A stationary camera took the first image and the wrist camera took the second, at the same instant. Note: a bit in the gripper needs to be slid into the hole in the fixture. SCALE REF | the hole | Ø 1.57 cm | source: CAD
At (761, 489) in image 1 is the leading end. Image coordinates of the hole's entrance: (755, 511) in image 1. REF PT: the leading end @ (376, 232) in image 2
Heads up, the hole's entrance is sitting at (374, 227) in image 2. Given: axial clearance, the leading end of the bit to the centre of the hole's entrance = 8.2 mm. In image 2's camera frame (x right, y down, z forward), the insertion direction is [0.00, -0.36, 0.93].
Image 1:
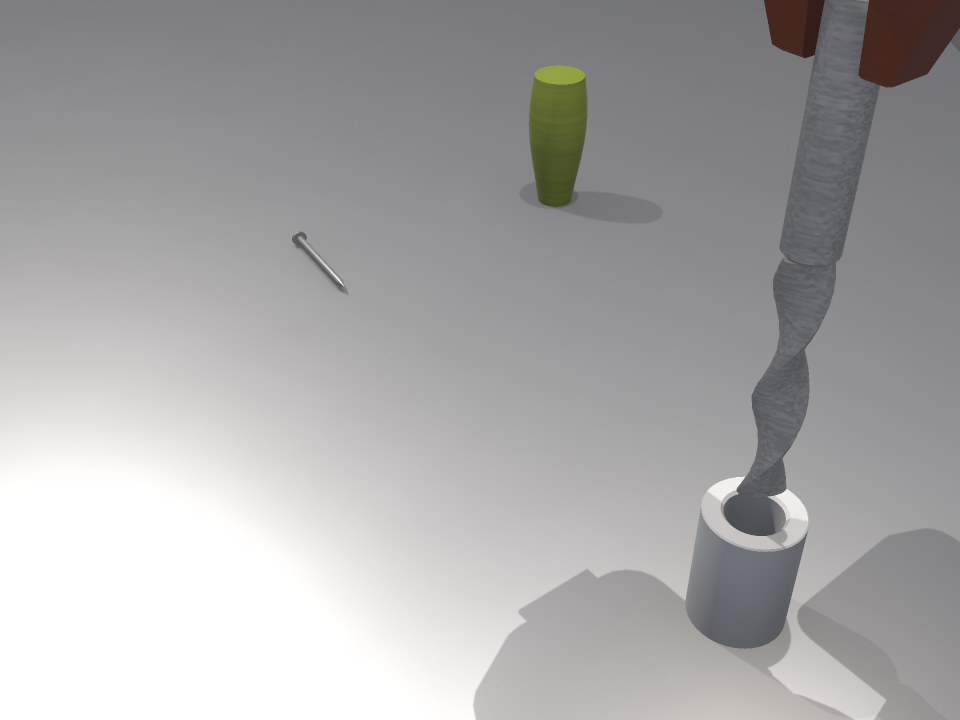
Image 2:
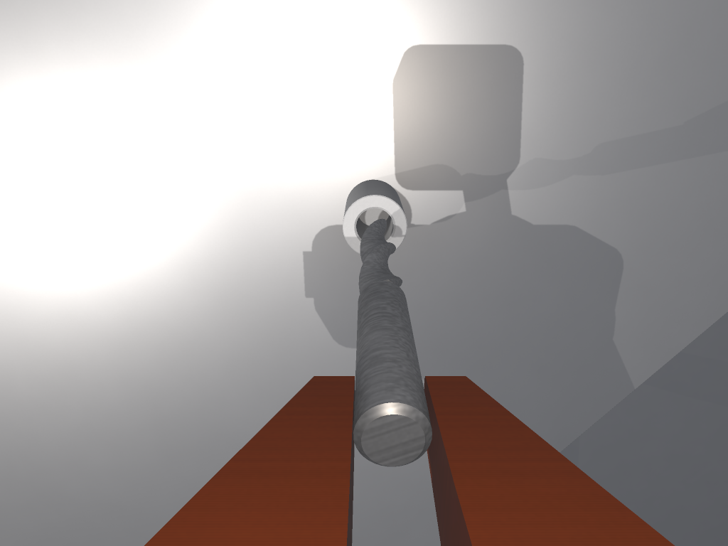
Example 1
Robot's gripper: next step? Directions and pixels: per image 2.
It's lined up and straight, so guide it straight in.
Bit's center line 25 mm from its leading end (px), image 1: (777, 411)
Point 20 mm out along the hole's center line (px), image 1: (767, 452)
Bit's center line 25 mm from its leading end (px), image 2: (378, 252)
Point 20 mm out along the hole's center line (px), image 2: (375, 241)
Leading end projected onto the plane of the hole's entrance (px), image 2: (376, 227)
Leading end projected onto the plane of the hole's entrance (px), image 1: (756, 512)
